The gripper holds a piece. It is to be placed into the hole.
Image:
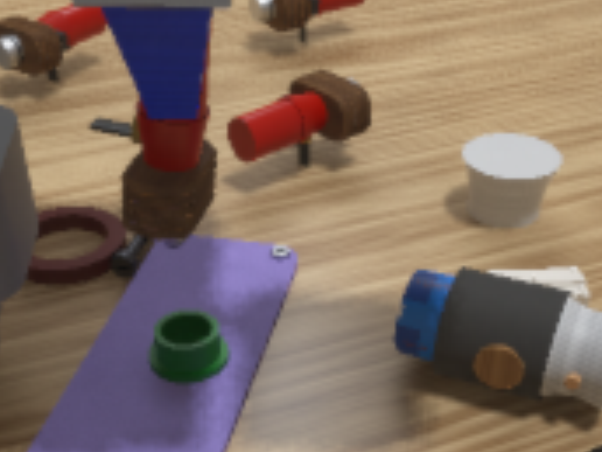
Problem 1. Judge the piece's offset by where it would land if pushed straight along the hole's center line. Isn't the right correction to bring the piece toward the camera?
Yes
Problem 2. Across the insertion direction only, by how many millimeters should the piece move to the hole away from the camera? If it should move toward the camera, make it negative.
-2.8 mm
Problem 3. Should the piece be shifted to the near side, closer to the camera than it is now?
Yes
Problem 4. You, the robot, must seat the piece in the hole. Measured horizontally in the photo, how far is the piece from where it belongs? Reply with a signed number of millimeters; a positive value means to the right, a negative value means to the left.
-1.7 mm
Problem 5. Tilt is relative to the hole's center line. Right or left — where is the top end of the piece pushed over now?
It is pushed over to the right.
